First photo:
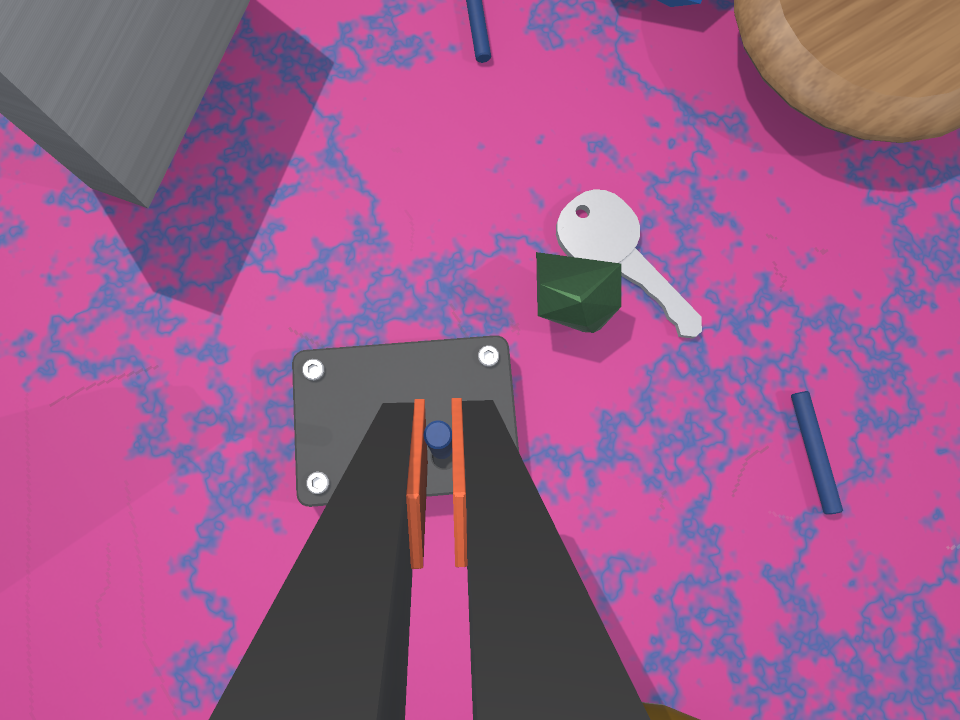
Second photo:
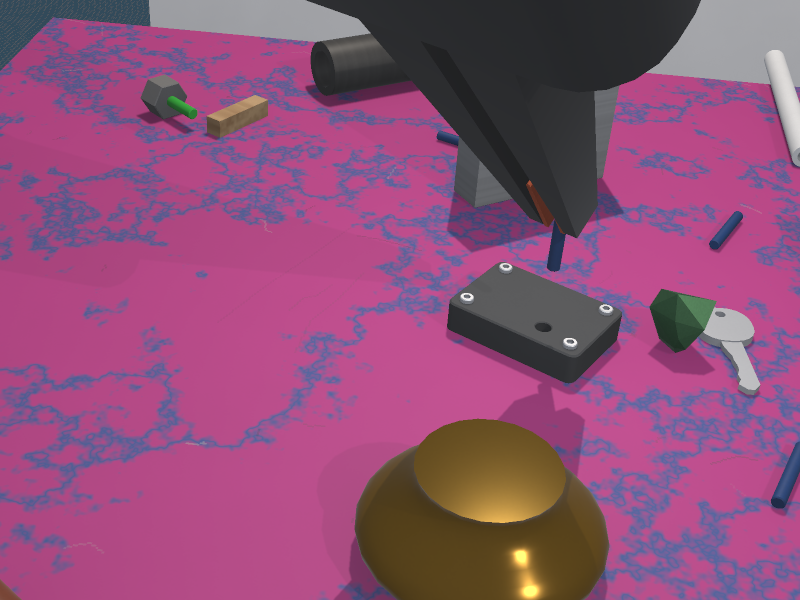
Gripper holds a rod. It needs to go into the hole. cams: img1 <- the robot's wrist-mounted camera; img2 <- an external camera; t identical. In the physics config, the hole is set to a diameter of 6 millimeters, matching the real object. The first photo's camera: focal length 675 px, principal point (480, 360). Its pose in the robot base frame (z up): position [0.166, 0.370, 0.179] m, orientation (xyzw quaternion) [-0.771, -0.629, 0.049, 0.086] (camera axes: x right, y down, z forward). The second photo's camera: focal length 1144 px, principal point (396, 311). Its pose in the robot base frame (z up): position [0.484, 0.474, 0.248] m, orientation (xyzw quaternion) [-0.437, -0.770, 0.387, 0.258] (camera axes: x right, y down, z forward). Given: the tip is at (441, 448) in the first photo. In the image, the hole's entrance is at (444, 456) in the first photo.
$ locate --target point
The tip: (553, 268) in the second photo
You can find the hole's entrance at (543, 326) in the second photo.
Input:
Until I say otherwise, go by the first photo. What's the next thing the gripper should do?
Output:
It's lined up and straight, so slide it straight in.
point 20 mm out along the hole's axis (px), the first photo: (442, 451)
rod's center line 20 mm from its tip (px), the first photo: (439, 440)
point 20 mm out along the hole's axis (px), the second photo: (550, 280)
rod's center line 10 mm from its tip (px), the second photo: (557, 244)
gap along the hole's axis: 24.7 mm
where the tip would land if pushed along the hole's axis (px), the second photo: (543, 326)
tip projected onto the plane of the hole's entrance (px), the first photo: (444, 454)
